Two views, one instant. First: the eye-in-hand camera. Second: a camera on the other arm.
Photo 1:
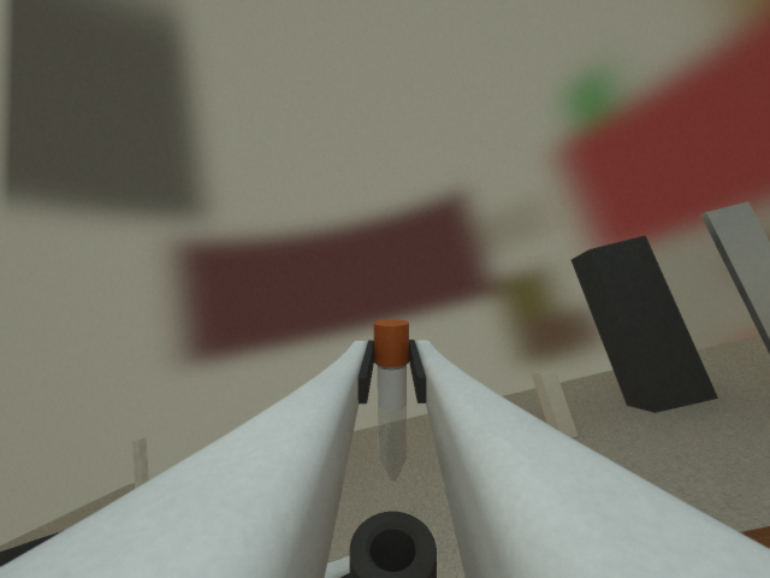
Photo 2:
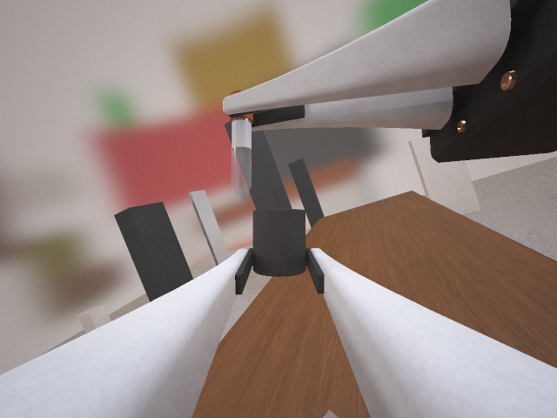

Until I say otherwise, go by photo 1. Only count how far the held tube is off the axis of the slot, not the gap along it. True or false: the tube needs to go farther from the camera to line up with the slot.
False
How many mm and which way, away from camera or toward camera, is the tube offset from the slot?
21.3 mm away from the camera.
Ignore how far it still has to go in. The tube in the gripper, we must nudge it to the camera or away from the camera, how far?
To the camera, 21.3 mm.
